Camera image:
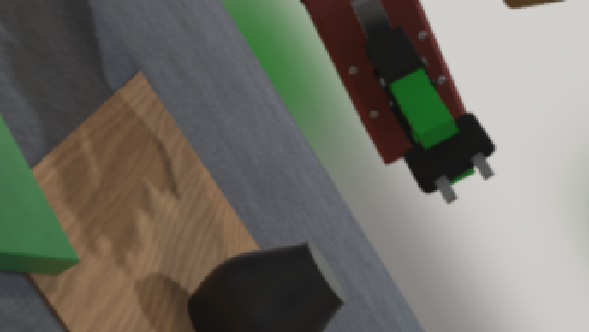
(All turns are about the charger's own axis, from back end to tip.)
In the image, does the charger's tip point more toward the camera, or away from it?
Toward
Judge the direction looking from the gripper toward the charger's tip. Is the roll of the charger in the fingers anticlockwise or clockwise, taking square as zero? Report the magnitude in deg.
7° clockwise
